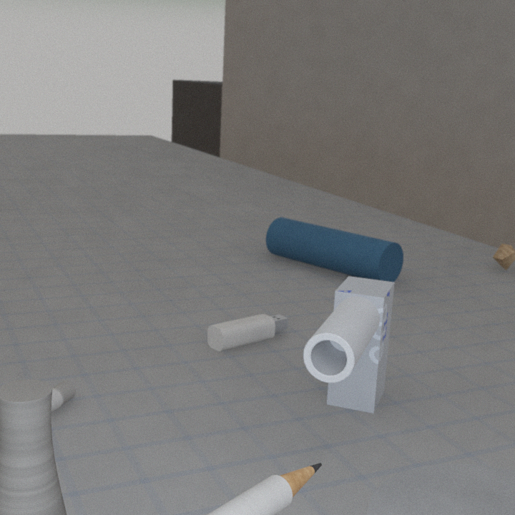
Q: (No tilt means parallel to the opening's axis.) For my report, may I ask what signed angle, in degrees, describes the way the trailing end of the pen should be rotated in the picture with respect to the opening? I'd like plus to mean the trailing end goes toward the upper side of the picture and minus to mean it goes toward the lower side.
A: -2°
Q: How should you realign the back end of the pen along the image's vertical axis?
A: Tilt it down
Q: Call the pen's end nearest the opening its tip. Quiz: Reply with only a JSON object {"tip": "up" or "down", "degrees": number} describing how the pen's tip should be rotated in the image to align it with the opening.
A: {"tip": "up", "degrees": 2}
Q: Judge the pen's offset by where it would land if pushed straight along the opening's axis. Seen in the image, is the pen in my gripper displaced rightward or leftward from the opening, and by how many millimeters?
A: Rightward, 15.0 mm
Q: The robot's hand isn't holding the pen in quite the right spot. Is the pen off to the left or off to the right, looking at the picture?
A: It's off to the right.
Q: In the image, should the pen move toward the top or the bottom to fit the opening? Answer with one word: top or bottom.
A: top
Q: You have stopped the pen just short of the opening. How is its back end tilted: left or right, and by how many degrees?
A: Left, 19°
